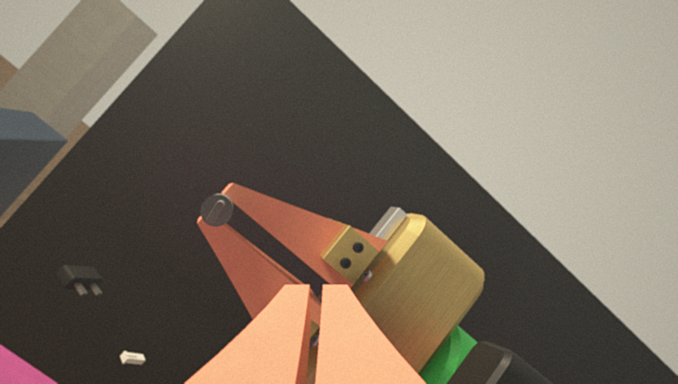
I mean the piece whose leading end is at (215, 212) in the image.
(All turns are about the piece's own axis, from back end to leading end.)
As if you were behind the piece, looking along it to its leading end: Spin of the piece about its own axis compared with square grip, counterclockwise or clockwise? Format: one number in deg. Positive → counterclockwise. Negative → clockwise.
-10
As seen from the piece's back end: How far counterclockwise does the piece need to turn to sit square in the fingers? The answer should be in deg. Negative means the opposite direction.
10
